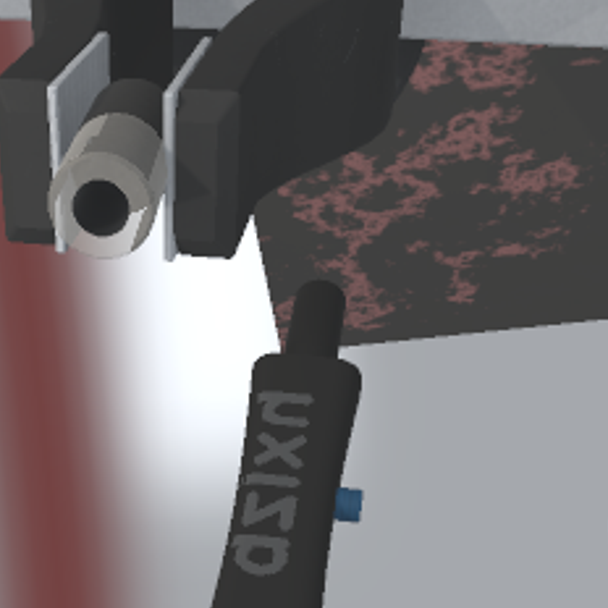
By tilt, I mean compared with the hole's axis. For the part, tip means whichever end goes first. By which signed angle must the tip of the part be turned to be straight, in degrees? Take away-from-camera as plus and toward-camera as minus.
+18°

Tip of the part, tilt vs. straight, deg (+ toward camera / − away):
18°

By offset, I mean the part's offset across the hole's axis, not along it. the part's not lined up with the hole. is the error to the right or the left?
to the right

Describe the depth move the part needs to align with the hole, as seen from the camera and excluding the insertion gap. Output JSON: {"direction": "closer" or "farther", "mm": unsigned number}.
{"direction": "closer", "mm": 2.8}

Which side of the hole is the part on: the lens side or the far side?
the far side

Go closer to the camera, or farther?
Closer.
